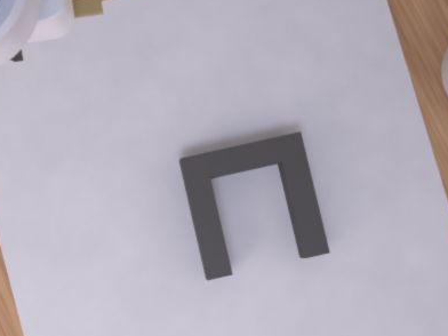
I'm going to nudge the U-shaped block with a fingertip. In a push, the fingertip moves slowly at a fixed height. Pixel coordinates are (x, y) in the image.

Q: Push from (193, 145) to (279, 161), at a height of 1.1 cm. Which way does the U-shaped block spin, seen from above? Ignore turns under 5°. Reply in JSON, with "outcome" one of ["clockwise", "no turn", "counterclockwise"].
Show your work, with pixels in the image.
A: In the image, it goes mostly right.
The center of mass is at (250, 195).
The push's line passes above the center of mass.
Pushing right, above the center of mass, turns it clockwise.
Answer: {"outcome": "clockwise"}
